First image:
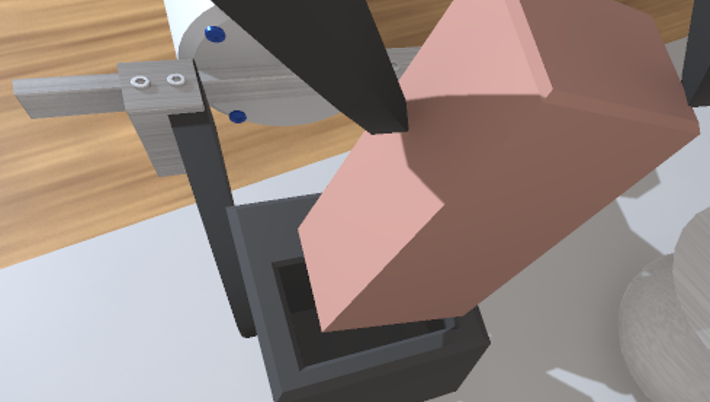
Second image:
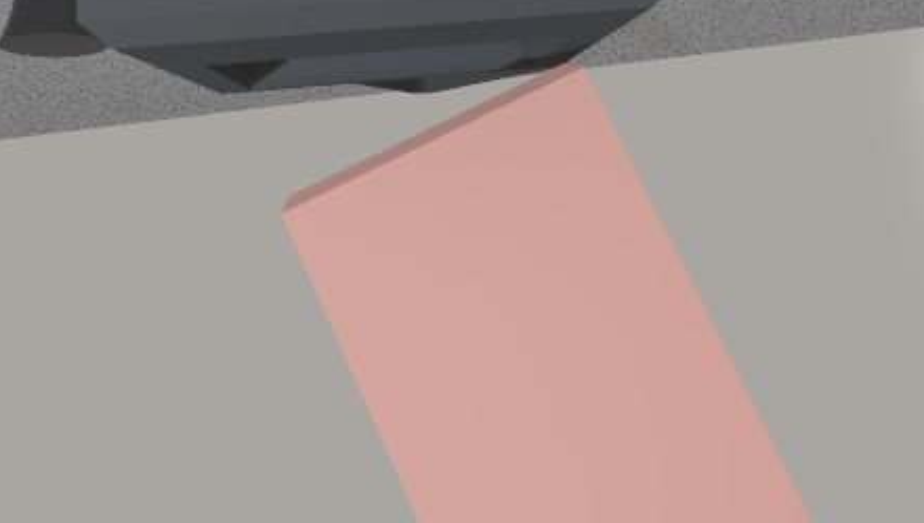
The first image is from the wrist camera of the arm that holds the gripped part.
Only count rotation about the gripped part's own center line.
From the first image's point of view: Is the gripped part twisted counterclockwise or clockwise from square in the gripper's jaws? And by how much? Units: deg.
Counterclockwise, 17 deg
